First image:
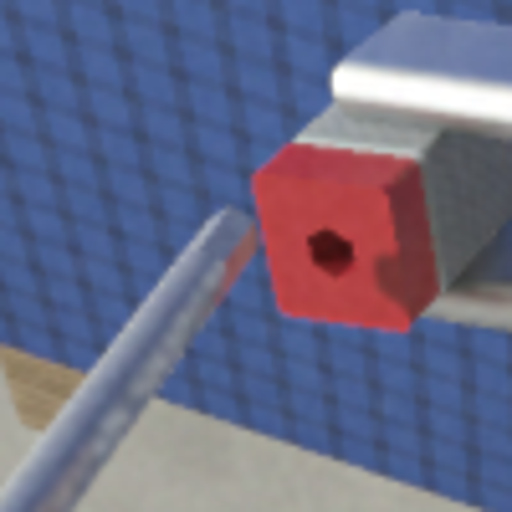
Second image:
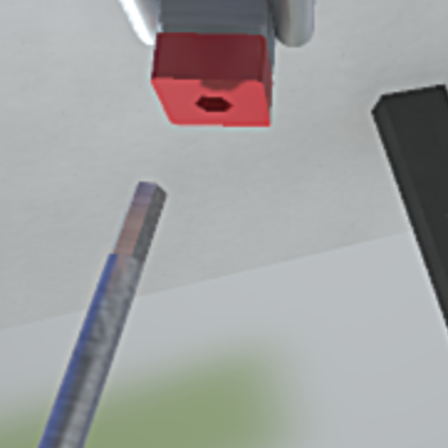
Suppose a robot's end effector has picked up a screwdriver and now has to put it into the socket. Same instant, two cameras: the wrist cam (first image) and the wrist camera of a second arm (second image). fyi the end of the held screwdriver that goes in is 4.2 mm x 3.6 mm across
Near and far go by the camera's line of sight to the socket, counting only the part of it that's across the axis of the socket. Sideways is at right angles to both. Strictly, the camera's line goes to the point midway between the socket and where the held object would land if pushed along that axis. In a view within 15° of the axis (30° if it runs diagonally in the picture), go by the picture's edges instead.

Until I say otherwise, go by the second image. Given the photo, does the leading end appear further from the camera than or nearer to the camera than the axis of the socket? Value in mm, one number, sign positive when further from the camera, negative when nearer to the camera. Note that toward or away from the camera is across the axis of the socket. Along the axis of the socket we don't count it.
3.2

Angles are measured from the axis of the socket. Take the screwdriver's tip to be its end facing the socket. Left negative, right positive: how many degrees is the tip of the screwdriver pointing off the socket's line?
10°

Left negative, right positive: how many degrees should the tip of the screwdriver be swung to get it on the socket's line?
-10°

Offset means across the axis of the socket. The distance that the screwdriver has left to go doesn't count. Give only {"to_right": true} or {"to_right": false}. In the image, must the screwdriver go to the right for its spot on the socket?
{"to_right": true}

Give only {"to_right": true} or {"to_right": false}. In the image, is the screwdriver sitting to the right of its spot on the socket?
{"to_right": false}

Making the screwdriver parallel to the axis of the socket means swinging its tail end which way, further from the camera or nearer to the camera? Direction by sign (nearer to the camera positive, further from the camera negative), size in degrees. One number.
-13

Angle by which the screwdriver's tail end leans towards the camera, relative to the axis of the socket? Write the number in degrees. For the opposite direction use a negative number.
13
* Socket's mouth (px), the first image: [331, 253]
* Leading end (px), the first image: [235, 231]
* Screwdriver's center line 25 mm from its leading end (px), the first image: [144, 355]
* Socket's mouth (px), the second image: [213, 104]
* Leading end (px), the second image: [151, 189]
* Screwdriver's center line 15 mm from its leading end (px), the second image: [111, 303]
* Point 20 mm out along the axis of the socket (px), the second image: [199, 266]
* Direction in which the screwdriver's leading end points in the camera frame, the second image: [0.15, -0.82, 0.56]
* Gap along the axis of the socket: 10.5 mm
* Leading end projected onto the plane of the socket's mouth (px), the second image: [160, 109]
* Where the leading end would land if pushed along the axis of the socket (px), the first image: [298, 173]

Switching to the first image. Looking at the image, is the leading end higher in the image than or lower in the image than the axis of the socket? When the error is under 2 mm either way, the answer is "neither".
Higher

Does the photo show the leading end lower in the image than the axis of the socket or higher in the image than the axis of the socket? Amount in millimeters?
6.2 mm higher
